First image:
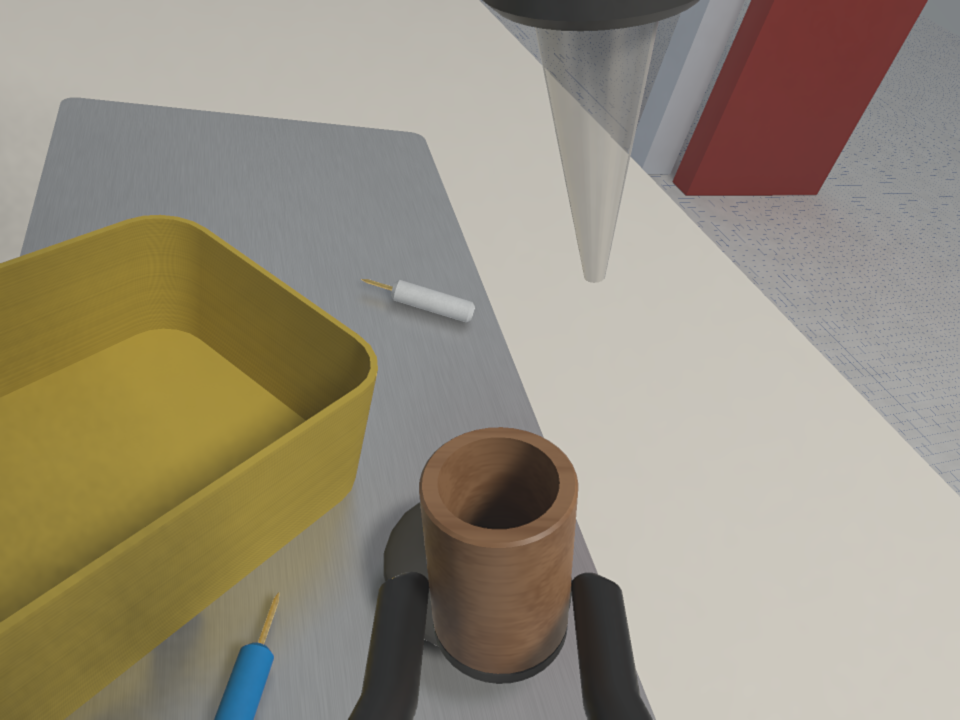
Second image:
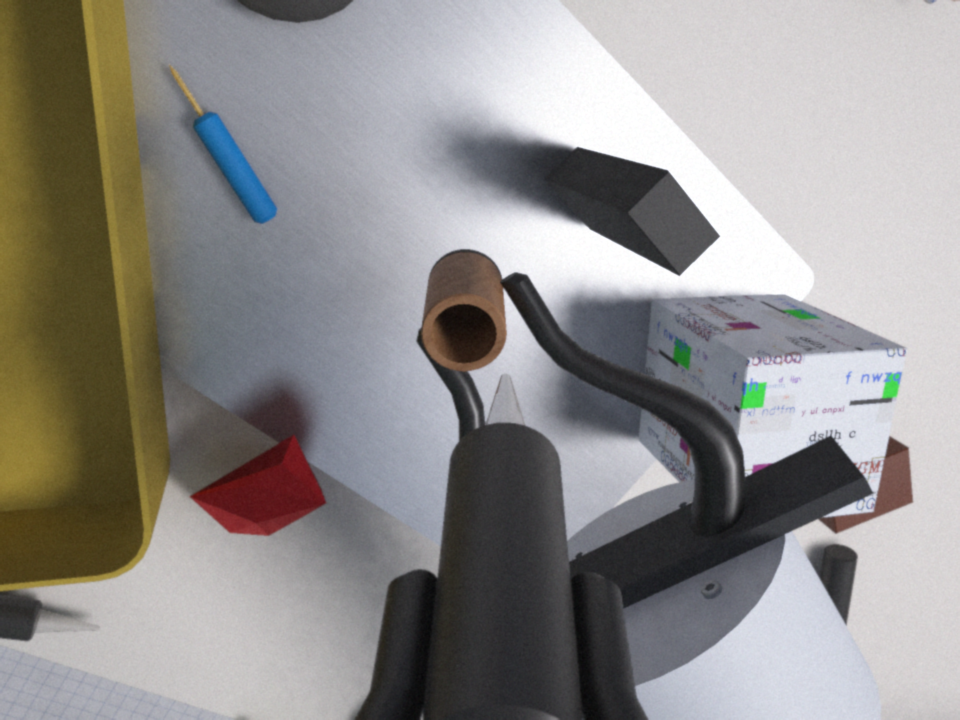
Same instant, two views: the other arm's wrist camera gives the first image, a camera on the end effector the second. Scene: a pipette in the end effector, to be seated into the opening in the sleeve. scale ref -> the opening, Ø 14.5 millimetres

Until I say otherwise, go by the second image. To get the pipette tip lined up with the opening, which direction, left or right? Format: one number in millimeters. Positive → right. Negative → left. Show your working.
Tip at (505, 378), opening at (463, 334)
Gap along the axis ≈ 29.2 mm
Pushed straight in, it lands at (501, 314)
Its miss has a component of 37.8 px right
Scale that way ≈ 4.57 px/mm
Offset = 37.8 / 4.57 = 8.3 mm
So: -8.3
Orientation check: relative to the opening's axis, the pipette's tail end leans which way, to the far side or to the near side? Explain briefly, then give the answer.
If it were straight, the pipette would be seen about 28° from end-on
It's seen about 32° from end-on
Its tail end leans 32 - 28 = 4° to the far side, so its tip points to the near side
So: Far side
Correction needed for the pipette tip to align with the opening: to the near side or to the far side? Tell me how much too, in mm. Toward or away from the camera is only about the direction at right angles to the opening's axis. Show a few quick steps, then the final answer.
The second image: tip at (505, 378), opening at (463, 334)
The first image: tip at (594, 276), opening at (498, 480)
Let g be the gap along the axis, d the offset away from the second image's camera, and s the offset to the right in the second image
s ≈ 8.3 mm
In the second image it looks 7.9 mm out along the axis: 0.43 g + 0.9 d - 0.05 s = 7.9
In the first image it looks 19.1 mm out along the axis: 0.67 g - 0.63 d - 0.39 s = 19.1
Solving: g = 29.0 mm, d = -4.6 mm
So: 4.6 mm to the far side
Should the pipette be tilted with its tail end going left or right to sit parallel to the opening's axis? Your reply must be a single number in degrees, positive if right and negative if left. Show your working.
Tip at (505, 378)
50 mm back along its center line: (503, 577)
If it were straight, that would be at (517, 559)
The difference has a component of 14.2 px left
At about 7.6 px/mm, that's 14.2 / 7.6 = 1.9 mm
Its tail end leans asin(1.9 / 50) = 2° that way, so its tip points right
So: 2
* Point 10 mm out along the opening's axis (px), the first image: (497, 419)
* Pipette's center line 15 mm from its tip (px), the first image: (595, 129)
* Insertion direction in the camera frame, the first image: [0.02, 0.77, 0.64]
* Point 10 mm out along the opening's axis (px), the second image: (463, 354)
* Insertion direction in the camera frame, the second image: [0.00, -0.45, 0.89]
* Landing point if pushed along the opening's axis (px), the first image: (578, 483)
